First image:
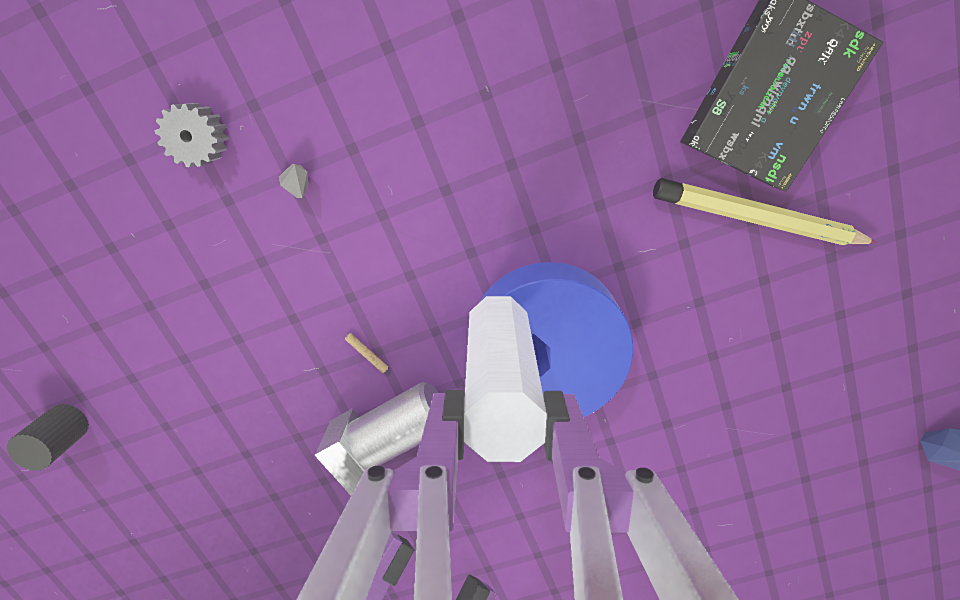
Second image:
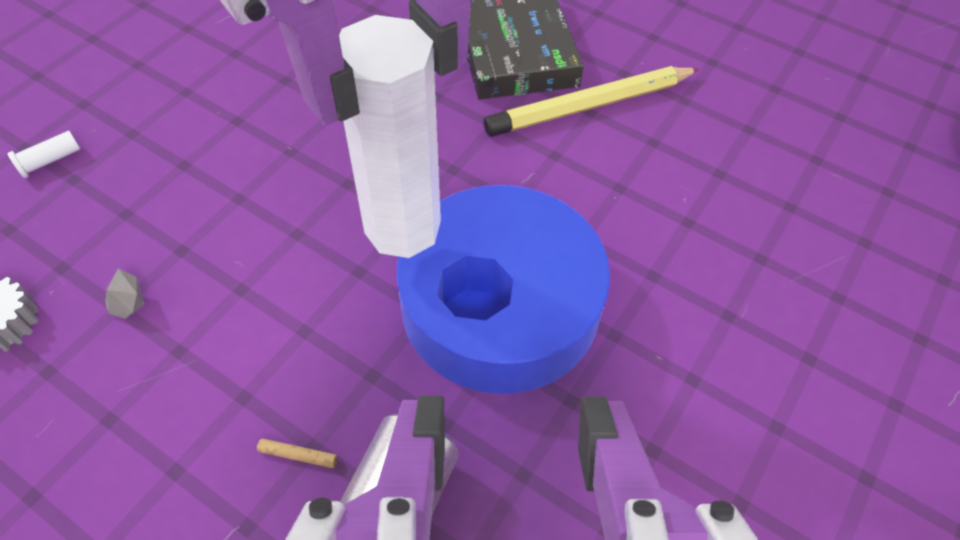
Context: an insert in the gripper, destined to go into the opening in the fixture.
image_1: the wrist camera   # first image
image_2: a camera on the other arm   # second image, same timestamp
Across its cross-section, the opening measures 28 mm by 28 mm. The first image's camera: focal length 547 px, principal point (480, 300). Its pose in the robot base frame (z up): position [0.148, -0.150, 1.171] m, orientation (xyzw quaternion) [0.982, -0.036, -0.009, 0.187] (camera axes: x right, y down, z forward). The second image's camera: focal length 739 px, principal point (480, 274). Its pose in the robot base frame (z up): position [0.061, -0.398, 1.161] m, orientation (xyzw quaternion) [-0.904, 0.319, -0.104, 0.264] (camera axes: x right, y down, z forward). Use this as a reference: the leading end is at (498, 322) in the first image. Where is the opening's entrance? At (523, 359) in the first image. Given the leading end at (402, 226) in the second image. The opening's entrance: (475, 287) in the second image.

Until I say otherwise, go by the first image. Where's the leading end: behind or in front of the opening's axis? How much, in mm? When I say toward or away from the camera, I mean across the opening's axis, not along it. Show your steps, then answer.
The first image: leading end at (498, 322), opening at (523, 359)
The second image: leading end at (402, 226), opening at (475, 287)
Let g be the gap along the axis, d the offset away from the first image's camera, and s the offset to the right in the first image
s ≈ -10.3 mm
In the first image it looks -18.2 mm out along the axis: 0.47 g + 0.88 d + 0.03 s = -18.2
In the second image it looks 21.9 mm out along the axis: 0.53 g - 0.62 d + 0.58 s = 21.9
Solving: g = 17.7 mm, d = -29.8 mm
=> in front, 29.8 mm

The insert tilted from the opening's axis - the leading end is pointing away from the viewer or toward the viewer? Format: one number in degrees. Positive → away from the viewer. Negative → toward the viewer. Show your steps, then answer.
If it were straight, the insert would be seen about 24° from end-on
It's seen about 24° from end-on
Its tail end leans 24 - 24 = 0°
=> 0
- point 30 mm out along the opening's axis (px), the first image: (527, 389)
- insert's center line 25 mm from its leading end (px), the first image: (499, 346)
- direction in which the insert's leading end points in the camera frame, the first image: [0.01, -0.37, 0.93]
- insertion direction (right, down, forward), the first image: [0.01, -0.37, 0.93]
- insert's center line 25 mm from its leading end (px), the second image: (397, 183)
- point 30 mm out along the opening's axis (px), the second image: (476, 241)
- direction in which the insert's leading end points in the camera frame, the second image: [-0.02, 0.54, 0.84]
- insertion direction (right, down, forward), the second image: [-0.02, 0.54, 0.84]
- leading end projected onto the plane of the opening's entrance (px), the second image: (406, 253)
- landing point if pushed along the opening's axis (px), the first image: (497, 308)
